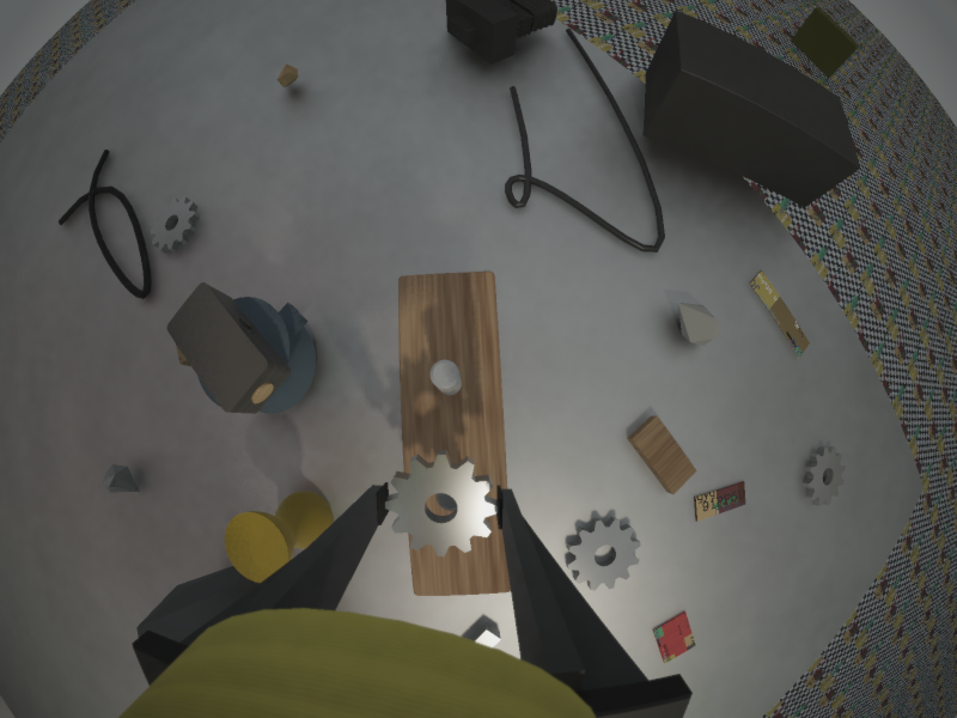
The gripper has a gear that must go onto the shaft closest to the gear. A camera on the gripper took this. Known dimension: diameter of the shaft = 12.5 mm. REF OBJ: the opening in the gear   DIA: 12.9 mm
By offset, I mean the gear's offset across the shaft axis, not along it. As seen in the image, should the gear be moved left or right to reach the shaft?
Right
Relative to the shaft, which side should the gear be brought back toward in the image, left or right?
Right
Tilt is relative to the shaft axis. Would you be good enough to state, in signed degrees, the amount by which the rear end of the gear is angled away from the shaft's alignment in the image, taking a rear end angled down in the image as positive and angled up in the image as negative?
+11°
